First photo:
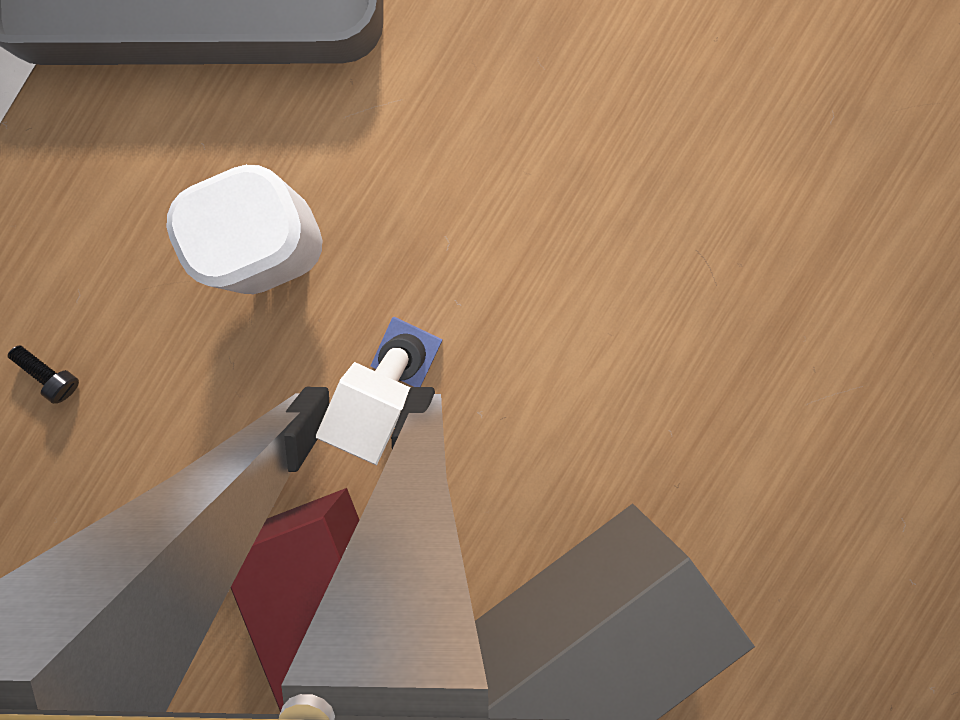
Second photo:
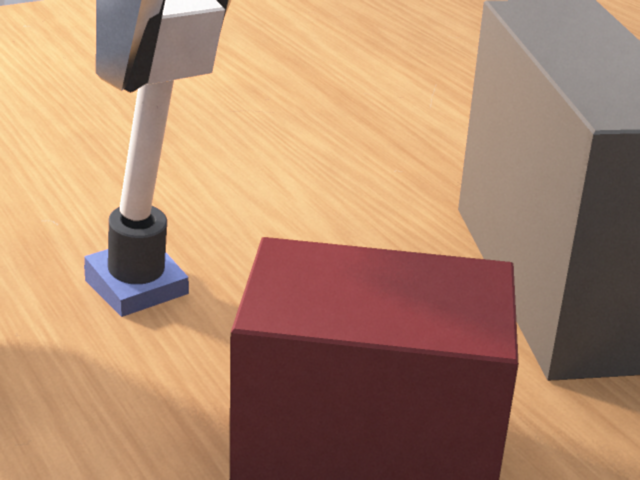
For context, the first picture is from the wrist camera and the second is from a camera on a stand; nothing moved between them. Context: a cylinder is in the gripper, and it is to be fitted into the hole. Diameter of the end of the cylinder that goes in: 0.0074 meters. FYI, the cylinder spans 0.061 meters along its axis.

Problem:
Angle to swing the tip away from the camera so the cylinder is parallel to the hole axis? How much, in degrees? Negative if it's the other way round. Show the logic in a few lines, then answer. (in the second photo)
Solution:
If it were straight, the cylinder would be seen about 54° from end-on
It's seen about 50° from end-on
Its tail end leans 54 - 50 = 4° closer to the camera, so its tip points farther from the camera
So: -4
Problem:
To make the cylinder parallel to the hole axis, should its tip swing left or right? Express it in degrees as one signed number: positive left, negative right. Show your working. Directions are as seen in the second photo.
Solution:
Tip at x=134, y=213
50 mm back along its center line: x=164, y=35
If it were straight, that would be at x=141, y=24
The difference has a component of 23.1 px right
At about 4.74 px/mm, that's 23.1 / 4.74 = 4.9 mm
Its tail end leans asin(4.9 / 50) = 6° that way, so its tip points left
So: -6
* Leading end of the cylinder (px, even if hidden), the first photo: x=397, y=357
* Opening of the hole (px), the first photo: x=399, y=359
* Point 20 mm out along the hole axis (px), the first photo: x=389, y=369
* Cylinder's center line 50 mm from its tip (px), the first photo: x=367, y=409
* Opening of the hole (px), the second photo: x=138, y=218
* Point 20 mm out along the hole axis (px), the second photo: x=140, y=149
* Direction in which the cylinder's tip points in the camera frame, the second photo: [-0.23, 0.74, 0.63]
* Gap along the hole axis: 1.5 mm
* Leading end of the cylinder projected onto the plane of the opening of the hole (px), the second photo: x=134, y=218
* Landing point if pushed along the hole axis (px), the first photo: x=398, y=357
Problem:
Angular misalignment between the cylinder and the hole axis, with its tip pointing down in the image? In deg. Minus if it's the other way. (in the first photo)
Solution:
-7
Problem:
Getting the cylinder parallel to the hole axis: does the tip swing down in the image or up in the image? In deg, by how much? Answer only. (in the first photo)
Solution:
Down, 7 degrees
